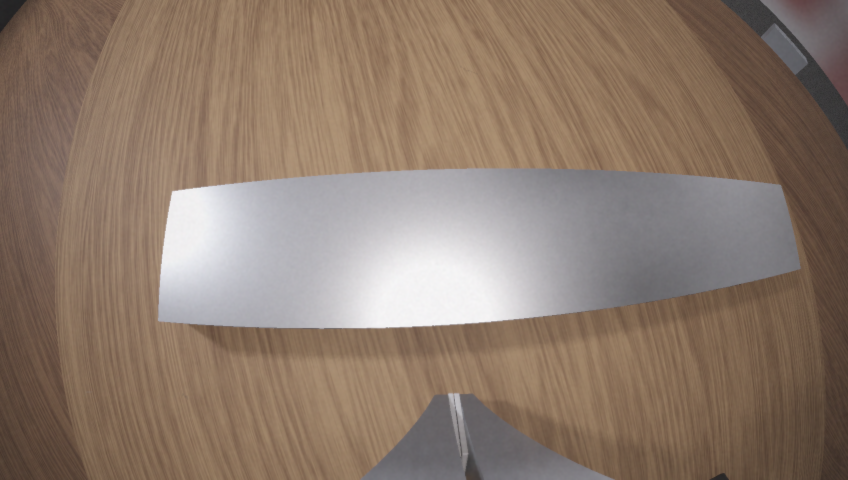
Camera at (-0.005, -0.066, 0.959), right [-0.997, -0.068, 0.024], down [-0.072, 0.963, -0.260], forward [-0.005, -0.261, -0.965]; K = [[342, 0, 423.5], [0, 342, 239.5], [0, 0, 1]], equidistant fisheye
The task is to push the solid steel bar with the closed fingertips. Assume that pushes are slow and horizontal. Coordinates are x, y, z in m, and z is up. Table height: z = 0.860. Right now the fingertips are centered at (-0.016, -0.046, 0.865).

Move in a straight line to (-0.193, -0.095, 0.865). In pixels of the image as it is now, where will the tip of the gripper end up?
(793, 259)

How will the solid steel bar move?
It slides along with almost no turn.
